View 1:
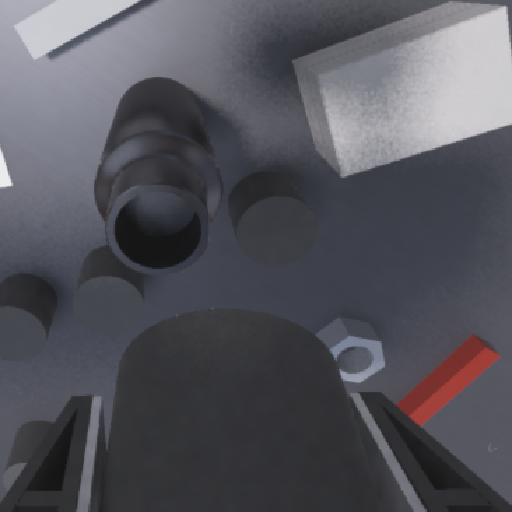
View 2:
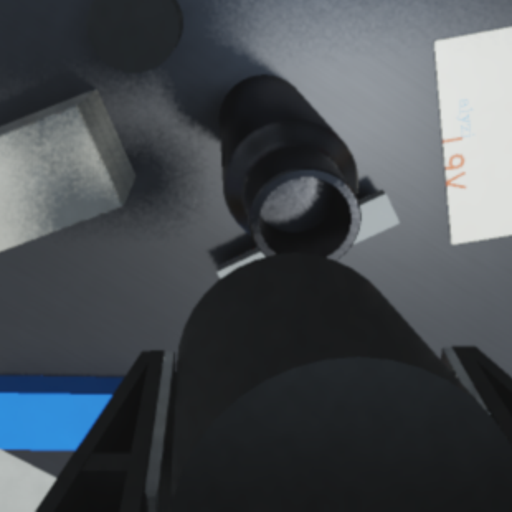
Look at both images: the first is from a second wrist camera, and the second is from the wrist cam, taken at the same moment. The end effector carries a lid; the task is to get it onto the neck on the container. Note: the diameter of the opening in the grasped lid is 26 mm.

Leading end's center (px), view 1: (225, 382)
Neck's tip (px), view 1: (157, 231)
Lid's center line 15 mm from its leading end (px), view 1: (234, 498)
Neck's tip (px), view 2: (305, 221)
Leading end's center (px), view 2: (291, 364)
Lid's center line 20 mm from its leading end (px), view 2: (332, 480)
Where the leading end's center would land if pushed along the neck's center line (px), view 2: (260, 221)
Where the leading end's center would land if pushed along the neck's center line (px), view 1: (200, 231)
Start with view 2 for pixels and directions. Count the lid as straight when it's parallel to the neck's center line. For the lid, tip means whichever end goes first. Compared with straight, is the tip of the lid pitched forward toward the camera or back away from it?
The tip is pitched back away from the camera.
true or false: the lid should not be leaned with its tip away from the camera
true
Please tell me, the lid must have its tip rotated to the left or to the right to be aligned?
To the right.
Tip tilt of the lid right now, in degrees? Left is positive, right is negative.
+5°
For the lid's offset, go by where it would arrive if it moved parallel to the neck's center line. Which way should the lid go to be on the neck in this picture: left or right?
right
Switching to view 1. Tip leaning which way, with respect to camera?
Toward the camera.
